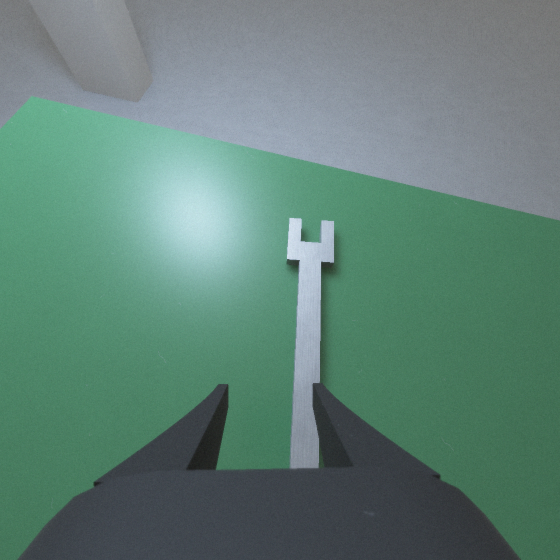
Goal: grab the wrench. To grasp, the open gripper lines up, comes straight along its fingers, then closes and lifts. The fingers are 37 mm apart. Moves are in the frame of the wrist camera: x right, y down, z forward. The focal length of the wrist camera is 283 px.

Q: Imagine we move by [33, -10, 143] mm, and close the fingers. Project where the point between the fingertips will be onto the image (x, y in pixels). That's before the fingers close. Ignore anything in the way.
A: [310, 322]

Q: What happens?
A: It's held firmly, and lifts cleanly.

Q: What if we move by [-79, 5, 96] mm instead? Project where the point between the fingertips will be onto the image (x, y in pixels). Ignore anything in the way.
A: [173, 351]

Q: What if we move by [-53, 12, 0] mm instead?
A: [151, 421]
